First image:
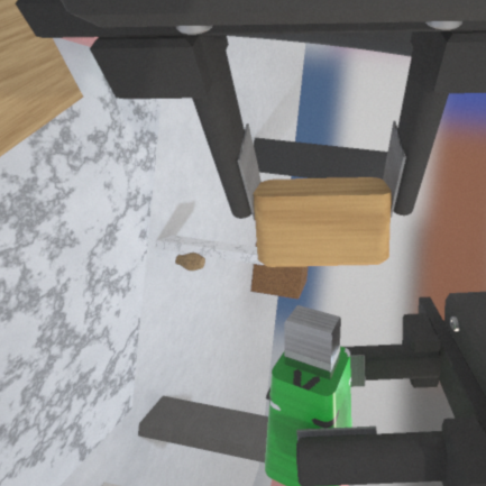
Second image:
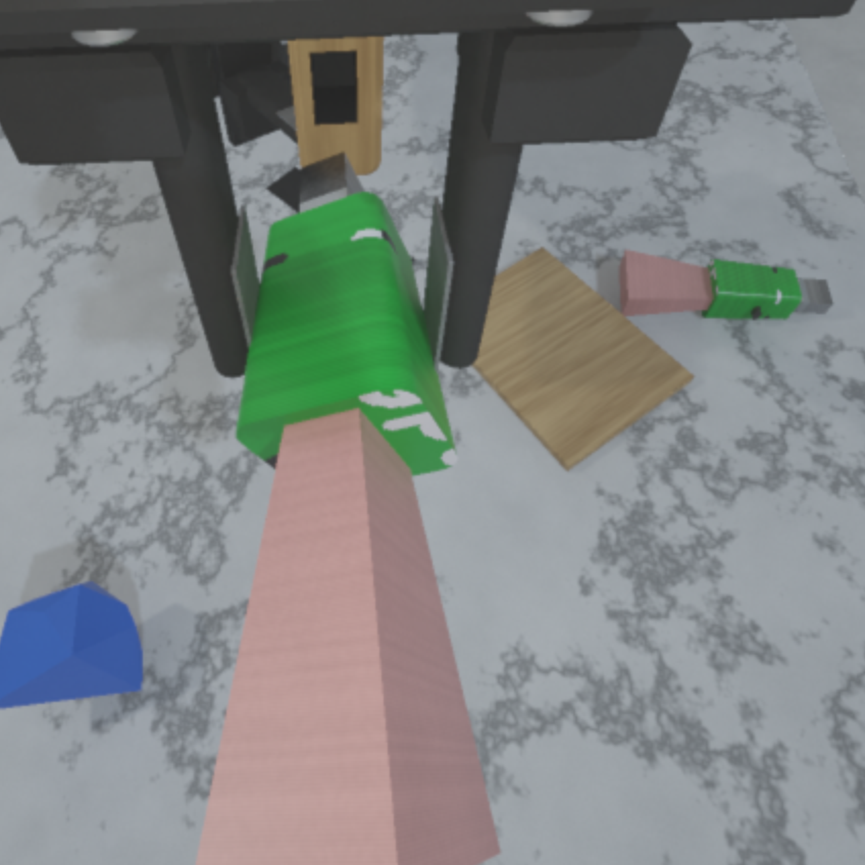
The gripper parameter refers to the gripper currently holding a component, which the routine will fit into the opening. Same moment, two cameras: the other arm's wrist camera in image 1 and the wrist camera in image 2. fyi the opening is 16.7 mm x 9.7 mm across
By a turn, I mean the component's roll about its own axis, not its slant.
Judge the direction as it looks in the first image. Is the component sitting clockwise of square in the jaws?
yes
